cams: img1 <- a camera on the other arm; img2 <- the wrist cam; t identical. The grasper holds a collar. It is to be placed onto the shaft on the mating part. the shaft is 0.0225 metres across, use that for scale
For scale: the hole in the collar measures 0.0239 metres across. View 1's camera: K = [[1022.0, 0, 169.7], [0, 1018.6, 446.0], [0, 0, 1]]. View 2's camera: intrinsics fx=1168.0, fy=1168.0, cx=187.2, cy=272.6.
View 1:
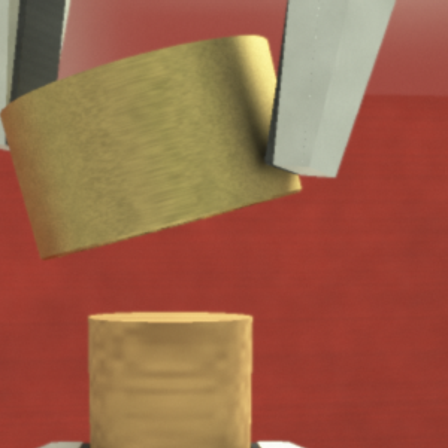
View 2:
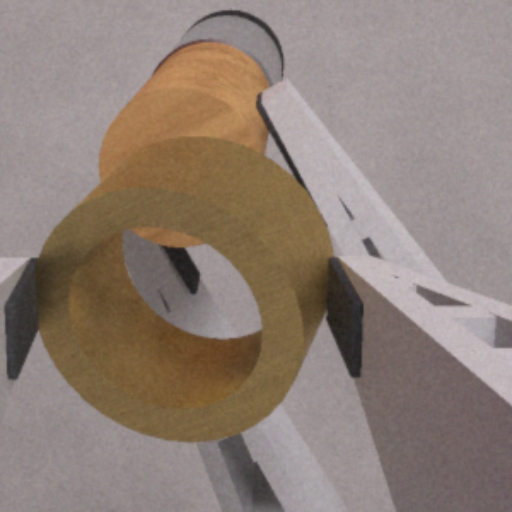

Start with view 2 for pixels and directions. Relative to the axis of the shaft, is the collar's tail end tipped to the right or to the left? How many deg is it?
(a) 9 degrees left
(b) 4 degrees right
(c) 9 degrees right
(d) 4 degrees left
a

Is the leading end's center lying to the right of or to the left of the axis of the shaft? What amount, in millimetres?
Right, 7.9 mm

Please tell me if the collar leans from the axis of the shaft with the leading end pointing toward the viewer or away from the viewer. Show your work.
If it were straight, the collar would be seen about 18° from end-on
It's seen about 31° from end-on
Its tail end leans 31 - 18 = 13° away from the viewer, so its leading end points toward the viewer
Answer: Toward

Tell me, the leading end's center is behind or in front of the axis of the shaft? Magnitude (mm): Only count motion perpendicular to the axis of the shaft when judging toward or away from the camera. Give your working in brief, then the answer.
View 2: leading end at [208, 257], shaft at [179, 169]
View 1: leading end at [170, 226], shaft at [170, 316]
Let g be the gap along the axis, d the offset away from view 2's camera, and s the offset to the right in view 2
s ≈ 7.9 mm
In view 2 it looks 8.6 mm out along the axis: 0.25 g + 0.96 d - 0.1 s = 8.6
In view 1 it looks 11.2 mm out along the axis: 1.0 g - 0.04 d - 0.04 s = 11.2
Solving: g = 11.8 mm, d = 6.7 mm
Answer: Behind, 6.7 mm
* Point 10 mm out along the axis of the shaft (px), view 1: [170, 242]
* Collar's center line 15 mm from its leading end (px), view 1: [139, 105]
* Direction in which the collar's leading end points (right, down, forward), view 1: [0.26, 0.95, 0.20]
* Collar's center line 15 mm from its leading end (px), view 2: [171, 309]
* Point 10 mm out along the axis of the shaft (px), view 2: [170, 186]
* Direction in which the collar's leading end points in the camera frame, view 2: [0.31, -0.43, 0.85]
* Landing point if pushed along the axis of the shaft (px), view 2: [215, 232]
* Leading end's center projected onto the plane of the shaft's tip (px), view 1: [170, 321]

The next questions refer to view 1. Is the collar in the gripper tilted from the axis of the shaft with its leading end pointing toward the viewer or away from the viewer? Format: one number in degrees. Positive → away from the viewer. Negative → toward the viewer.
1

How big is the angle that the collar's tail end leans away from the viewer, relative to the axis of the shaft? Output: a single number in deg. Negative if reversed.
-1

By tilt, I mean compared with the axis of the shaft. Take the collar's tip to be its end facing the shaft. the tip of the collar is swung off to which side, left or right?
right
